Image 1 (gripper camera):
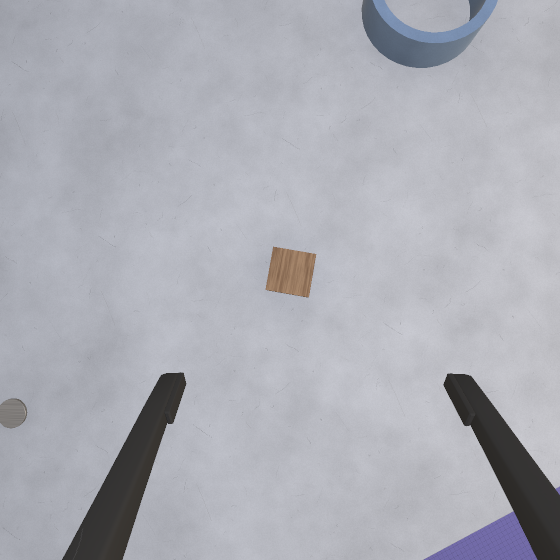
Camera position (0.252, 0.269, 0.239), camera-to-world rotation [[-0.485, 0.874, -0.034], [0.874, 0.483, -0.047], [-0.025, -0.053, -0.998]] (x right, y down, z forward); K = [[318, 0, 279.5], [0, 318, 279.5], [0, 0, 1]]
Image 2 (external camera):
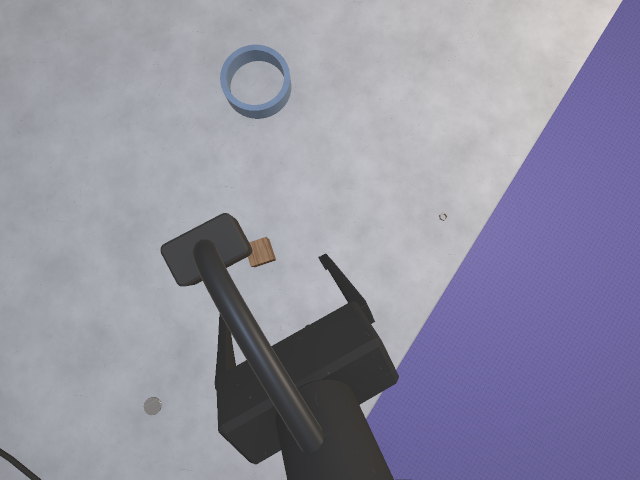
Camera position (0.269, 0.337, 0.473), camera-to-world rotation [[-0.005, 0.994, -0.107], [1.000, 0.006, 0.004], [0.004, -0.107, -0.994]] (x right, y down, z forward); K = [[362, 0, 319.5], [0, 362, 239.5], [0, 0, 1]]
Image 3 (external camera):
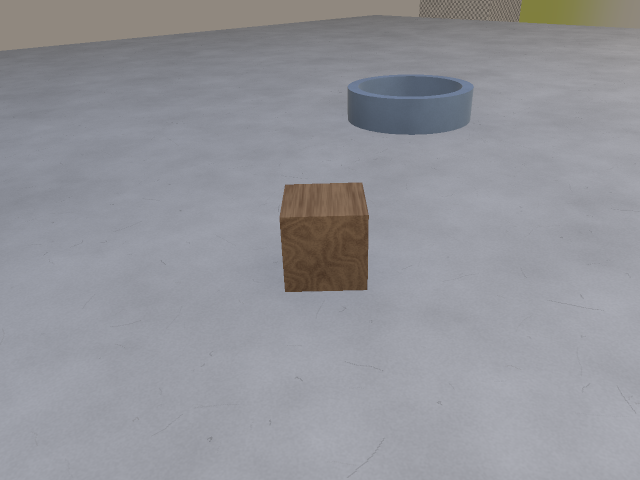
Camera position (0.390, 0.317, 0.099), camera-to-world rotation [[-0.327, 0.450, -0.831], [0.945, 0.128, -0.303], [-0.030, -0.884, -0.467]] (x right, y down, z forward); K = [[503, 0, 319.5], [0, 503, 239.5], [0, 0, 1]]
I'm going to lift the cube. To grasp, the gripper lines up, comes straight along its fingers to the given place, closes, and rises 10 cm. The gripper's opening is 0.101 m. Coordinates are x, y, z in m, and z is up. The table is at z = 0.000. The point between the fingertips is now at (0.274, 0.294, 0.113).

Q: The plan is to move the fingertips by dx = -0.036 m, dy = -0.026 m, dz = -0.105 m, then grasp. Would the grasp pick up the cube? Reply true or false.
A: true

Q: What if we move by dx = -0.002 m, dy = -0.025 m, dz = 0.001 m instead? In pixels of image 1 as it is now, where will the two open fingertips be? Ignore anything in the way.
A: (134, 341) and (391, 341)

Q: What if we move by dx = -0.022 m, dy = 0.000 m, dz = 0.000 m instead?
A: (213, 328) and (472, 328)

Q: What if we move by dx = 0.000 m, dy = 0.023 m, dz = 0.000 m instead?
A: (236, 407) and (499, 408)

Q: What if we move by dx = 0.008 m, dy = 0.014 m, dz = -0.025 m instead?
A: (219, 395) and (437, 396)

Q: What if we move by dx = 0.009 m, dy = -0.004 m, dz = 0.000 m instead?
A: (165, 392) and (424, 393)

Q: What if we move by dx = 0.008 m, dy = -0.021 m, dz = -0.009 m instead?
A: (140, 364) and (380, 365)

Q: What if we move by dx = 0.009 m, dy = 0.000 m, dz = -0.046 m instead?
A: (205, 371) and (394, 371)

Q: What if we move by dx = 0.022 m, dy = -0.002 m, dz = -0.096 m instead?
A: (211, 368) and (358, 369)
